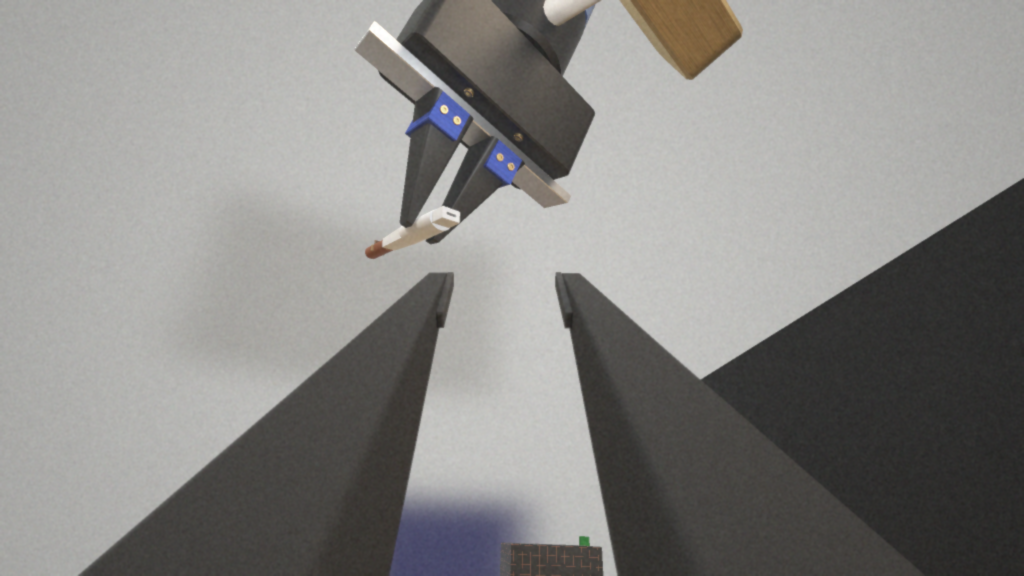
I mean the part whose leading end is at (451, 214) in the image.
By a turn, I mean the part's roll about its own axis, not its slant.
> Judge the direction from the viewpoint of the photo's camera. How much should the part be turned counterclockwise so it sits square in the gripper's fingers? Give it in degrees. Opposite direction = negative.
-20
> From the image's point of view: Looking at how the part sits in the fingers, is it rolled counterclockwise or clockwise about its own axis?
counterclockwise
